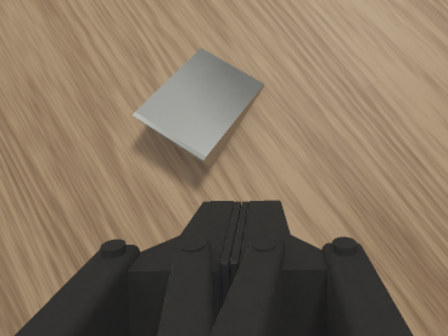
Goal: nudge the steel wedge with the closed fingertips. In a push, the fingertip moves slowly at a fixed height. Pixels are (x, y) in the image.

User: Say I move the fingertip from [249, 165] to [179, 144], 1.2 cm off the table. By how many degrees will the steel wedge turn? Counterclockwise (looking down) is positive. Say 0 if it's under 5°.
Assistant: -46
